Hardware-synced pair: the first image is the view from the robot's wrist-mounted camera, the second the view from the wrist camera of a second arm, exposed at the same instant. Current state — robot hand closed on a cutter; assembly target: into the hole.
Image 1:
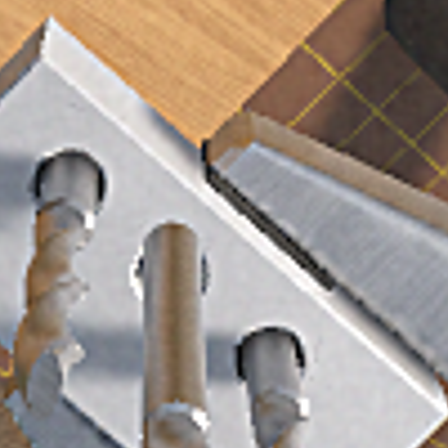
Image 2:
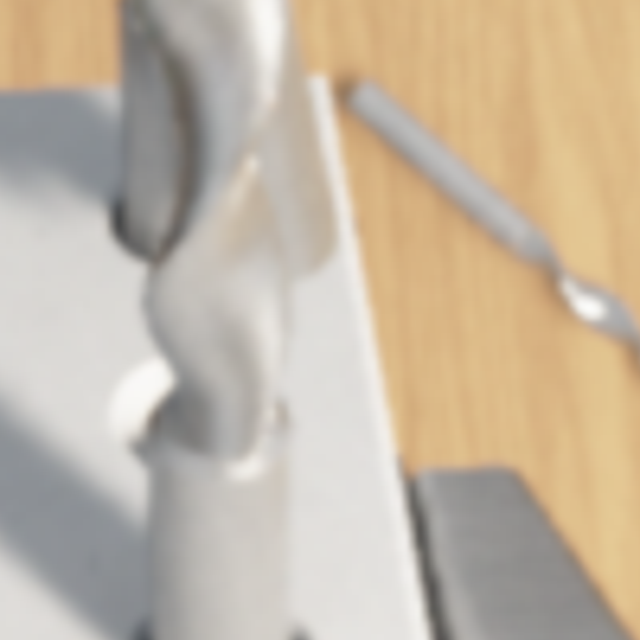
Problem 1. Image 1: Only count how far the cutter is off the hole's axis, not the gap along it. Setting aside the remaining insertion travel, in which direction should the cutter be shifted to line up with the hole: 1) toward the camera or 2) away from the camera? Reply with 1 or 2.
2
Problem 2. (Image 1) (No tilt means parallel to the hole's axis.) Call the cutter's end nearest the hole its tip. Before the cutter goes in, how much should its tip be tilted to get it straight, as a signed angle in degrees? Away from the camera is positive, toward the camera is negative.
+12.6°
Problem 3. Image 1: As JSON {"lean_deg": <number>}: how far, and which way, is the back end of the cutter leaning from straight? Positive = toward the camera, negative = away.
{"lean_deg": -12.6}
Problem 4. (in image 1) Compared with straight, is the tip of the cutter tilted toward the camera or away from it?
The tip is tilted 12.6° toward the camera.
